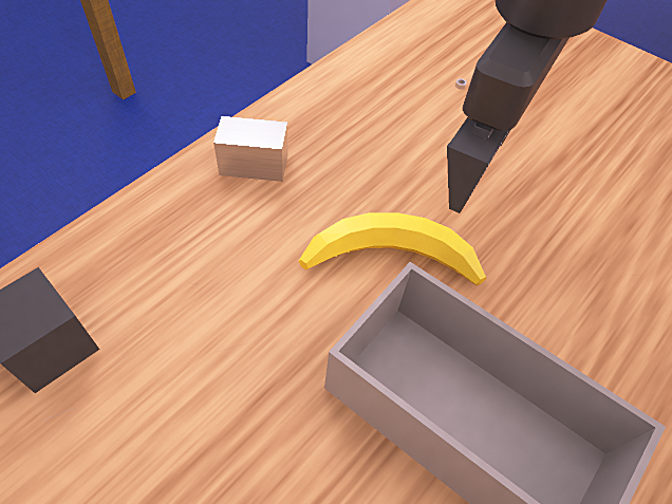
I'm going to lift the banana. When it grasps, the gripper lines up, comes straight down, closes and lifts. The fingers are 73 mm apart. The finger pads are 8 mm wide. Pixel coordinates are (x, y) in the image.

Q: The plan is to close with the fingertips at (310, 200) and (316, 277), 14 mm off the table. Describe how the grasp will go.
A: It slips out of the fingers as they lift.
